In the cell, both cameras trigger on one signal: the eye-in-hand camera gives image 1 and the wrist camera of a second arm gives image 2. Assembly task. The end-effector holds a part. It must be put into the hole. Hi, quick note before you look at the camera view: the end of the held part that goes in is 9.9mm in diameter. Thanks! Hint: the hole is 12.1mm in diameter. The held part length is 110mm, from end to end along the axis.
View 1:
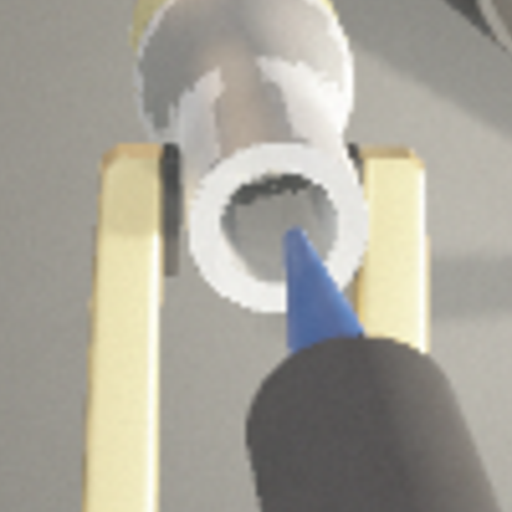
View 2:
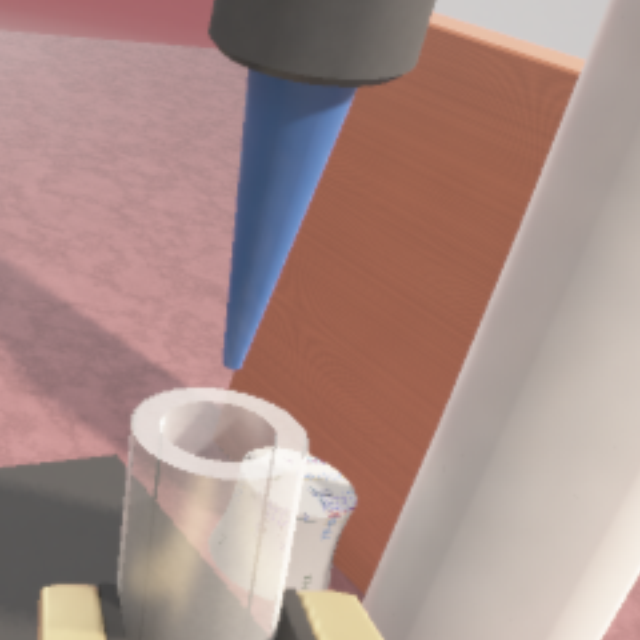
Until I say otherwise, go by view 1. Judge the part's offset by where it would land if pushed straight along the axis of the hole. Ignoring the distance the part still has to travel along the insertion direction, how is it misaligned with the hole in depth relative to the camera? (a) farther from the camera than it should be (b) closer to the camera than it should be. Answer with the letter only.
b

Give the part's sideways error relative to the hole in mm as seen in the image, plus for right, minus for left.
+1.3 mm

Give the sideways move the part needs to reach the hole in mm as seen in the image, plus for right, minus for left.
-1.3 mm

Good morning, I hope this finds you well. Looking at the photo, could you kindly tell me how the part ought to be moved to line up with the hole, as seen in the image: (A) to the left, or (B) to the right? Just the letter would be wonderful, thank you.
A

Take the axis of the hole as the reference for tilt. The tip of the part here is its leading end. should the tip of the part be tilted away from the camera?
yes

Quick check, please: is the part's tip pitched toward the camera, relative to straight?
Yes

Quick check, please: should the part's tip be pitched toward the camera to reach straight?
No
